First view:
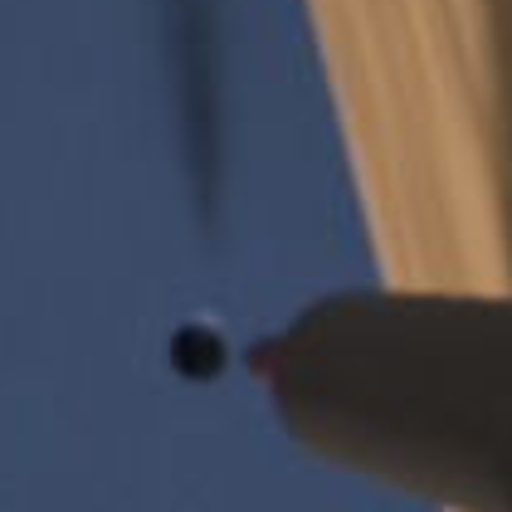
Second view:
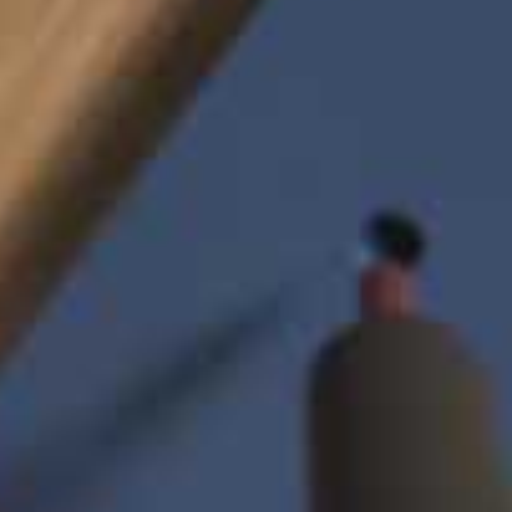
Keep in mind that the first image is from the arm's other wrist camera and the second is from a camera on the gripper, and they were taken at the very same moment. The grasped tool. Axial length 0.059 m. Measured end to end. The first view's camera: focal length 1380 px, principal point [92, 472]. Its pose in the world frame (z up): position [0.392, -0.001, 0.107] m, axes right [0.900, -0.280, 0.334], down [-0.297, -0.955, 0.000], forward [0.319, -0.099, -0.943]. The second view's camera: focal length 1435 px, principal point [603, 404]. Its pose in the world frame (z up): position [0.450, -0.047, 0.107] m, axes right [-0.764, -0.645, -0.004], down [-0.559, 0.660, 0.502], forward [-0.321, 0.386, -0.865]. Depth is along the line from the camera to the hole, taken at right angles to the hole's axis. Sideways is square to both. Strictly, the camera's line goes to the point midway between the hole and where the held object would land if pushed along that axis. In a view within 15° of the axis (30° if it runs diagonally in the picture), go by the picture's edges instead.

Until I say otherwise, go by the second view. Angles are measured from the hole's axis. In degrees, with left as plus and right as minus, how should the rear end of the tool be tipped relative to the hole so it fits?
+10°
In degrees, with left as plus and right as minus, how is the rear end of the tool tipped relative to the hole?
-10°
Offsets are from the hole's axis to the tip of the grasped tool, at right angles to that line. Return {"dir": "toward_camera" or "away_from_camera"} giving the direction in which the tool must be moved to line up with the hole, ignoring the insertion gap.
{"dir": "away_from_camera"}
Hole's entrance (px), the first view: [199, 348]
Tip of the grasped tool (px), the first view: [243, 353]
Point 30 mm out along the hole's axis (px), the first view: [425, 301]
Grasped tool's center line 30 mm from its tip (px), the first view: [442, 396]
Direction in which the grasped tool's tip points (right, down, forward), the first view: [-0.23, -0.16, 0.96]
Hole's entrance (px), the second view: [390, 245]
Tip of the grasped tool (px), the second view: [379, 255]
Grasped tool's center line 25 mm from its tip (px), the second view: [402, 448]
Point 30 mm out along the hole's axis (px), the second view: [317, 473]
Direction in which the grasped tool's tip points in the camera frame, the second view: [-0.18, -0.50, 0.85]
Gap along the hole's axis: 5 mm
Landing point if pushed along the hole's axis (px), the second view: [388, 226]
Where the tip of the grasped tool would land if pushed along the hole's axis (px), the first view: [214, 359]
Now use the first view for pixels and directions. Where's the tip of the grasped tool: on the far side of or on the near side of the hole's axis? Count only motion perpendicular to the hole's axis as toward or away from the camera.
Far side
